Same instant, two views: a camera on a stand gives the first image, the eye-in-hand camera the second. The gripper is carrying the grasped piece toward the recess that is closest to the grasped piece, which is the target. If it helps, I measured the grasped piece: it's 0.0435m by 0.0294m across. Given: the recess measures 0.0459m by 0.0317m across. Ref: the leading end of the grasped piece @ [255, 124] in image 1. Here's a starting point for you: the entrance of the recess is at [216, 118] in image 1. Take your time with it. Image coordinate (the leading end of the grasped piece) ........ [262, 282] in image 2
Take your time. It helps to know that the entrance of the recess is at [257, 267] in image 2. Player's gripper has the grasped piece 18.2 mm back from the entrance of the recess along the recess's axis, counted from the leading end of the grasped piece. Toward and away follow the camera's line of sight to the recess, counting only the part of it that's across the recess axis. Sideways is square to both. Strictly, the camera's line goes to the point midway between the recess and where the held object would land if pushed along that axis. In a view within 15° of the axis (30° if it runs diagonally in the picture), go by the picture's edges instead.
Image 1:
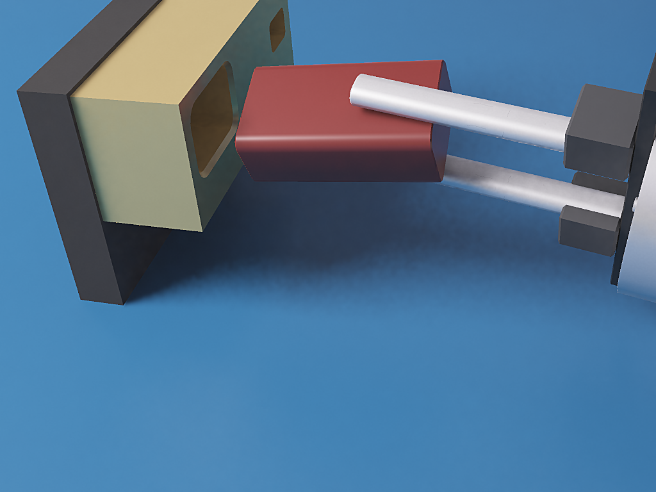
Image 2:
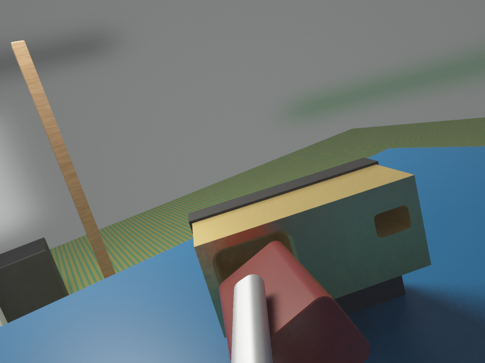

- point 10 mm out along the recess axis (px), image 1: [238, 120]
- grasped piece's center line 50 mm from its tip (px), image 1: [370, 122]
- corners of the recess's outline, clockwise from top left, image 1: [229, 60], [238, 123], [202, 179], [190, 112]
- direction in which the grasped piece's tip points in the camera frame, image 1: [-0.95, -0.02, 0.31]
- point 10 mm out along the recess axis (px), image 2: [261, 274]
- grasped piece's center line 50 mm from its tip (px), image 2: [283, 323]
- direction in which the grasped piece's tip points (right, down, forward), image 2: [-0.12, -0.08, 0.99]
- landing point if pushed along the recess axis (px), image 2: [256, 268]
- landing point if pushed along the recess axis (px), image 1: [215, 121]
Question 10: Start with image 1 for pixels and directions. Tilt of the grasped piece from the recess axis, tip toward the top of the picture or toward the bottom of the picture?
down
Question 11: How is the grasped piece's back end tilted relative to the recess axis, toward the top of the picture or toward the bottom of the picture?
up
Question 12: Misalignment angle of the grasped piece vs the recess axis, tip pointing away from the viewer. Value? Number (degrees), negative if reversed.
+3
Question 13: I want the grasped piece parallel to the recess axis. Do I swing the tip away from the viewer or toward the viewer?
toward
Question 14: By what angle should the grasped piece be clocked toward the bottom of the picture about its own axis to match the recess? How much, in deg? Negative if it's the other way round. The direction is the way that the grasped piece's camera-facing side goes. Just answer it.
-22
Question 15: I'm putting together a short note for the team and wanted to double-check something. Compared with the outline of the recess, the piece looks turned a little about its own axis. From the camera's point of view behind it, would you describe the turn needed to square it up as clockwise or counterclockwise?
Clockwise
